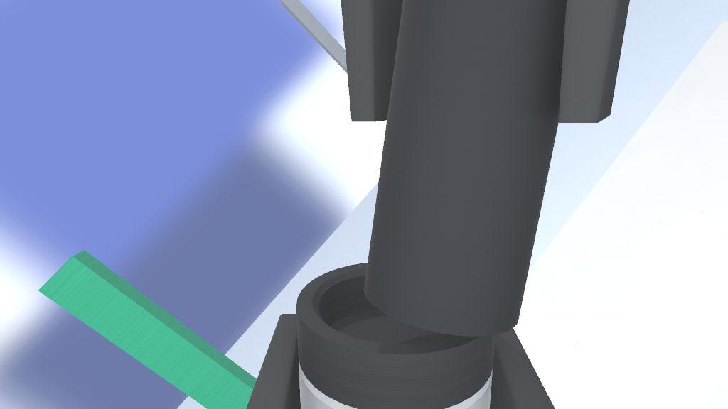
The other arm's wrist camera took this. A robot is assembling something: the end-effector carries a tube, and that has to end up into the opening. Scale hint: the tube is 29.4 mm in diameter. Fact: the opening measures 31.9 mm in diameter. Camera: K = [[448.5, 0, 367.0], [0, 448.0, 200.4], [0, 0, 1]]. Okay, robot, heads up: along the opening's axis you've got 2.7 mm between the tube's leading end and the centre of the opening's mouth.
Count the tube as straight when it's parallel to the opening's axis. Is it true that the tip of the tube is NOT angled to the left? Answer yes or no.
no

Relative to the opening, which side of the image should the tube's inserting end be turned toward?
Right

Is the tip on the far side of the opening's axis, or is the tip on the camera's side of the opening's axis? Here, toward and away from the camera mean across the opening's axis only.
camera's side

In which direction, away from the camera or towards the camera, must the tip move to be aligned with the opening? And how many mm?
4.8 mm away

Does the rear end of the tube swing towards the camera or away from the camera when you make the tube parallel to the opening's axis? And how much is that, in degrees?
5 degrees towards

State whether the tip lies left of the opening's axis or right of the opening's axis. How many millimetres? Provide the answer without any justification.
8.7 mm right

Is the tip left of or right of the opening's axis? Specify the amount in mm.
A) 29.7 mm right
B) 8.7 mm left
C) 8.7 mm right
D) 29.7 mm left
C

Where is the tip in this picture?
(439, 299)

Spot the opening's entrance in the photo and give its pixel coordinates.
(395, 297)

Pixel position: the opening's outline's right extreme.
(474, 302)

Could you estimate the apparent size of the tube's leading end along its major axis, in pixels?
157

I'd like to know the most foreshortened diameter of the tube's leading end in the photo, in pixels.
57

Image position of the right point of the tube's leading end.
(516, 312)

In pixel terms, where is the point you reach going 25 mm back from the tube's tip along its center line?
(461, 171)

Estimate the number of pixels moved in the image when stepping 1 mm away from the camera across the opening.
2.2

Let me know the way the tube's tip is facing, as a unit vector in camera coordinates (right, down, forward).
[-0.13, 0.98, 0.18]

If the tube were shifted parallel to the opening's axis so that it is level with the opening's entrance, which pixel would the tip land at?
(439, 311)

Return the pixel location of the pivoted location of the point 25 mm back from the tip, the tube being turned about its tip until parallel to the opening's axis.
(445, 171)

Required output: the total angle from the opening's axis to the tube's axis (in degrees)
8

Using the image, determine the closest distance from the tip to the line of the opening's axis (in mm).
10.0
